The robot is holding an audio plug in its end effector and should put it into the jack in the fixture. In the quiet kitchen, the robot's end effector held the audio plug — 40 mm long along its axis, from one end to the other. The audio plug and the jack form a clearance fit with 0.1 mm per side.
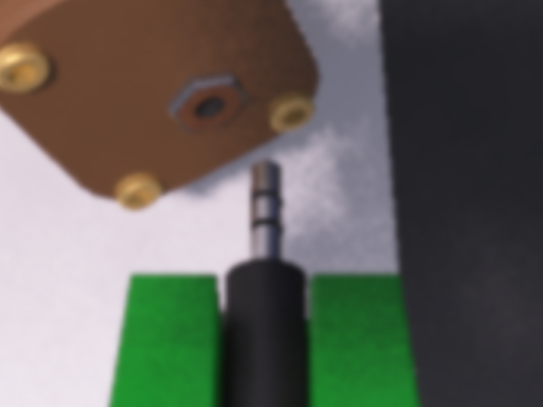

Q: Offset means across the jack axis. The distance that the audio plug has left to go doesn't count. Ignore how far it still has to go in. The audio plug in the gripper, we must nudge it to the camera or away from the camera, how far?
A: Away from the camera, 3 mm.
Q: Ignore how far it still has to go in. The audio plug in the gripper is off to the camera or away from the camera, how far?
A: To the camera, 3 mm.
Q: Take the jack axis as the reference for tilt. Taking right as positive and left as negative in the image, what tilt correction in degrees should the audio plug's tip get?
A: -19.9°
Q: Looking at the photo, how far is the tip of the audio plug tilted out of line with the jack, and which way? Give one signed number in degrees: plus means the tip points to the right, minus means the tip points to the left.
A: 19.9°
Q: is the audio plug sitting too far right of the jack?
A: yes
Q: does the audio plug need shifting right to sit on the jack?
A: no
